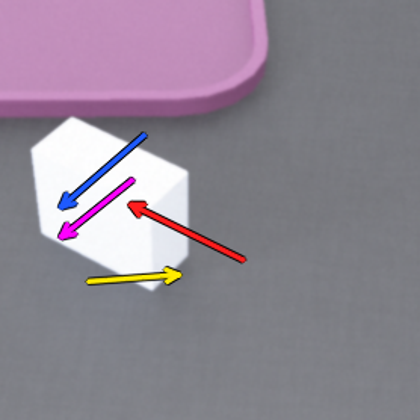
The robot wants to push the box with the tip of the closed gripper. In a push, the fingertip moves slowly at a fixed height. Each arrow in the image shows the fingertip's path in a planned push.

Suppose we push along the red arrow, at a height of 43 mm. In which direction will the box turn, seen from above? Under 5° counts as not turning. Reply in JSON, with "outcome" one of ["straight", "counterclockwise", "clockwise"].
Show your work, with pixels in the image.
The push goes from (243, 259) to (130, 204).
In the image, it goes mostly left.
The center of mass is at (112, 203). Projected to the push's height, it's at (110, 173).
The push's line passes below the center of mass.
Pushing left, below the center of mass, turns it clockwise.
Answer: {"outcome": "clockwise"}
